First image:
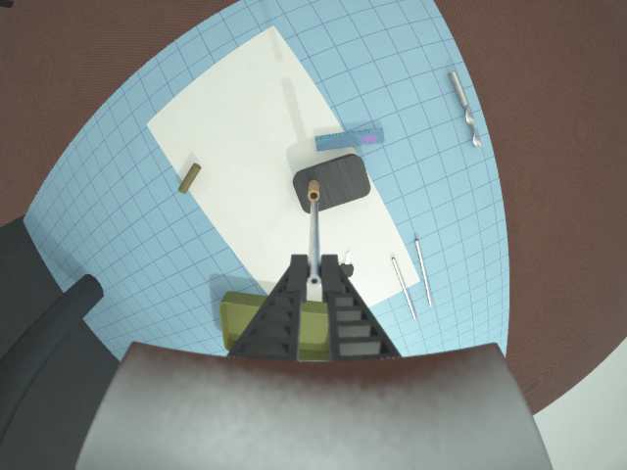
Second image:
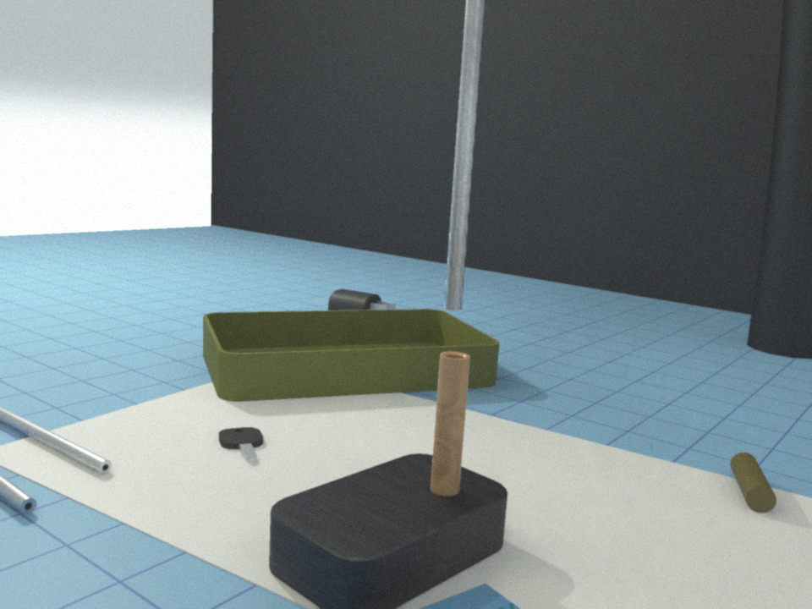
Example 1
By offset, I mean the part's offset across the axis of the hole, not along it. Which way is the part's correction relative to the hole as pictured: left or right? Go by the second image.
Right
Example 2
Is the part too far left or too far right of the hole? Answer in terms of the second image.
left
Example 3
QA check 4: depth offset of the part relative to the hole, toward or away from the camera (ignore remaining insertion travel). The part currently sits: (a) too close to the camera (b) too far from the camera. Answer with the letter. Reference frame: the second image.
b
